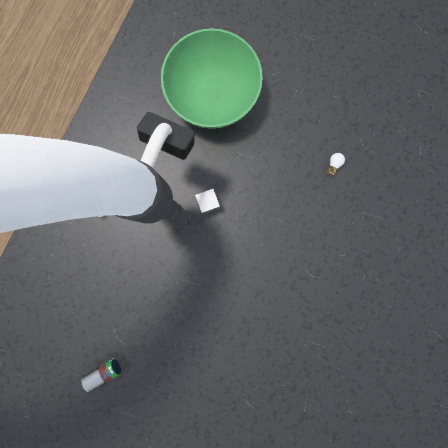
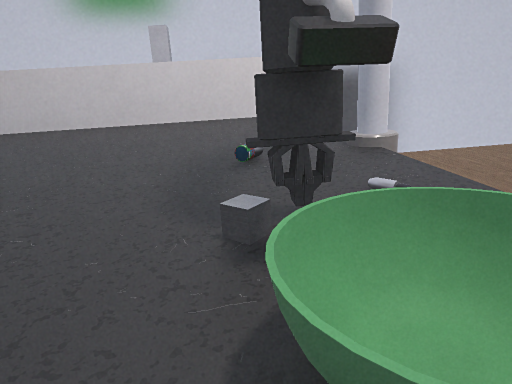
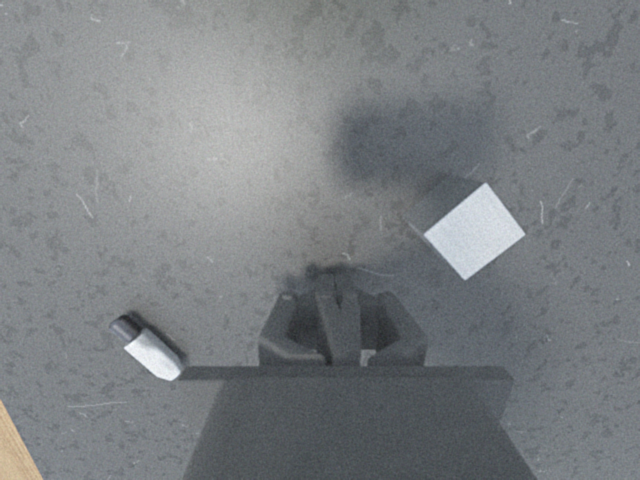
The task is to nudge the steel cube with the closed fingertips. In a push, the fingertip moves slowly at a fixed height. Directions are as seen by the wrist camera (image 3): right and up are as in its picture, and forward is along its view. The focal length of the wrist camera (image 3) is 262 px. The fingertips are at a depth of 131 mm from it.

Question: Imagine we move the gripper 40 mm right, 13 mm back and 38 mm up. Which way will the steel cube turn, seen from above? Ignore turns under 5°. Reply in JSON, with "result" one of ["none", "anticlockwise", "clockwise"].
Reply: {"result": "clockwise"}

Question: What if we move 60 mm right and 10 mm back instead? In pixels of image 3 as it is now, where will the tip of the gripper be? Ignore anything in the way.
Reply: [463, 298]

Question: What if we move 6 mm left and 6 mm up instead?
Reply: [321, 282]
